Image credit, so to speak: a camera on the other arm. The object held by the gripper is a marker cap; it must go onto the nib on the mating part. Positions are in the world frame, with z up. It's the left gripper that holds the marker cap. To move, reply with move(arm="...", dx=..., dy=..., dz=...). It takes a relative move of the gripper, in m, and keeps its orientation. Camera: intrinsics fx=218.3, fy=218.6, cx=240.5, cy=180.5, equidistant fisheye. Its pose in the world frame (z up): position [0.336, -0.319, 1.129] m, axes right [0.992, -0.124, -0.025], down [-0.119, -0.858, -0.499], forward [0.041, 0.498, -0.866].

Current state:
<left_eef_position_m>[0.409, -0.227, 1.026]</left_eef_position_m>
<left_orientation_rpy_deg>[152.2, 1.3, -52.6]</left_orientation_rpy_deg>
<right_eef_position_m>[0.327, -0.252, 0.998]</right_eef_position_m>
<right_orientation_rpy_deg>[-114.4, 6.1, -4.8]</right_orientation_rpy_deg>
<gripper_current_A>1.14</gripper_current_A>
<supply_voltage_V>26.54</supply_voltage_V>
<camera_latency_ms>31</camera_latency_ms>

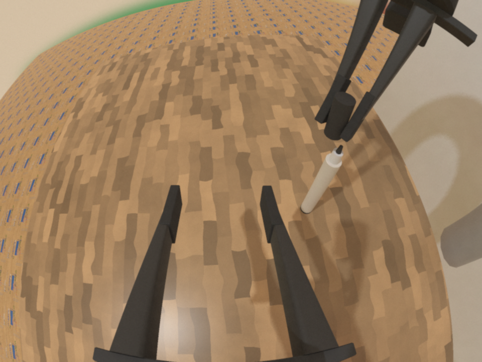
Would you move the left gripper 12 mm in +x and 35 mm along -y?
move(arm="left", dx=0.012, dy=-0.035, dz=0.000)
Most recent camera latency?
31 ms
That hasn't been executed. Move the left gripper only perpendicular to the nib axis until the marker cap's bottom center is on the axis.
move(arm="left", dx=0.010, dy=-0.003, dz=0.000)
